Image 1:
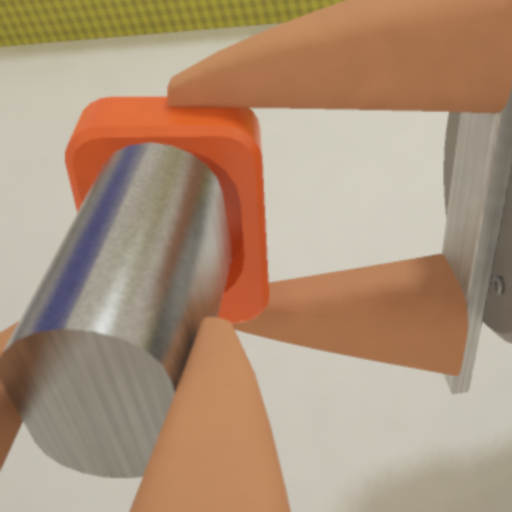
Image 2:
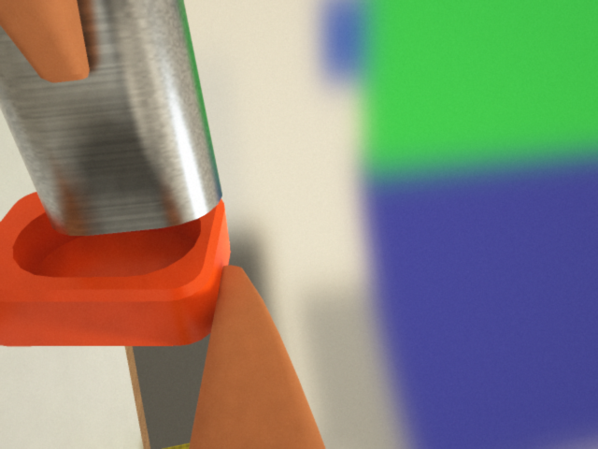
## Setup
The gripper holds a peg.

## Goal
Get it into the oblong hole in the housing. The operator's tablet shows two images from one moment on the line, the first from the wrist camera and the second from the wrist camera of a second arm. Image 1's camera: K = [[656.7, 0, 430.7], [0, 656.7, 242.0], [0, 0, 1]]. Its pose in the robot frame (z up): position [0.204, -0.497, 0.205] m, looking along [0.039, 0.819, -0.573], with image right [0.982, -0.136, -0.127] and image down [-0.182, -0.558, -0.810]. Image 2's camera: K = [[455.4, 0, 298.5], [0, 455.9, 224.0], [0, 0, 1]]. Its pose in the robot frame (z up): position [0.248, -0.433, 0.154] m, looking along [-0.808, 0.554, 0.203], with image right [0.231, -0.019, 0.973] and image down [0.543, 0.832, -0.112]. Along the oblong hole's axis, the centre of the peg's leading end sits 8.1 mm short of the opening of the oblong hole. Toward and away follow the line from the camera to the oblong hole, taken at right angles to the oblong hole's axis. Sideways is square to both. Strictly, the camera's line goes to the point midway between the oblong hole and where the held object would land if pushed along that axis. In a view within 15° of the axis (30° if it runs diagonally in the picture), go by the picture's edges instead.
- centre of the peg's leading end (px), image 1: [169, 221]
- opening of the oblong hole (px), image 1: [177, 233]
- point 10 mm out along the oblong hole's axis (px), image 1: [173, 260]
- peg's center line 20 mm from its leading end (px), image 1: [143, 292]
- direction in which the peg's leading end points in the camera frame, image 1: [-0.08, -0.64, 0.76]
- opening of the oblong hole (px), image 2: [109, 233]
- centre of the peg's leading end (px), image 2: [139, 204]
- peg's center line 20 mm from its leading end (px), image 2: [110, 112]
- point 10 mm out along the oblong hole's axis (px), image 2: [97, 197]
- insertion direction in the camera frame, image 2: [0.00, 0.77, 0.64]
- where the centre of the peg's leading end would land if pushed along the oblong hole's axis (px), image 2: [147, 233]
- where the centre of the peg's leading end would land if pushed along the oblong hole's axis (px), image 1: [172, 199]
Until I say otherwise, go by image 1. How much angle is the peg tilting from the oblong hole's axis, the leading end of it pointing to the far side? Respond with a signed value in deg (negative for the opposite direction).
-7.0
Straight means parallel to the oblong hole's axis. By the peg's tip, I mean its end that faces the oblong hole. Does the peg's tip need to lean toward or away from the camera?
It needs to lean away from the camera.
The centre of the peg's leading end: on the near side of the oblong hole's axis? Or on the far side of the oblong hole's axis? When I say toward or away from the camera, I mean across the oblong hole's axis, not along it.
near side
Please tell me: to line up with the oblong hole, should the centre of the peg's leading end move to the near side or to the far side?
far side
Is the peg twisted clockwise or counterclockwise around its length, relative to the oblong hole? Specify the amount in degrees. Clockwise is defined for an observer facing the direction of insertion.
2.8° counterclockwise
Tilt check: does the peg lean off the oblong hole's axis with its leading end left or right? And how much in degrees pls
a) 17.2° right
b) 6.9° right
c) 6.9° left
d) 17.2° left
b
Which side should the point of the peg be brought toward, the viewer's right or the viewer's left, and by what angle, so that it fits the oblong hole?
The viewer's left, 6.9°
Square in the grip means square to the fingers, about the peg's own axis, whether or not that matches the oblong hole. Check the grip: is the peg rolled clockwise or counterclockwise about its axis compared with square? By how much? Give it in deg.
1.4° clockwise
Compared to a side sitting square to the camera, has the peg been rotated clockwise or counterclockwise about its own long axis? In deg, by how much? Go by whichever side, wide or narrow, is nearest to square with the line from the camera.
24.4° counterclockwise
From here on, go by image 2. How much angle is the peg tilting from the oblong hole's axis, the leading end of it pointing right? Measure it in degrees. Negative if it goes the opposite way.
1.1
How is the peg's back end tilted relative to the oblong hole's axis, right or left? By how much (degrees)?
1.1° left
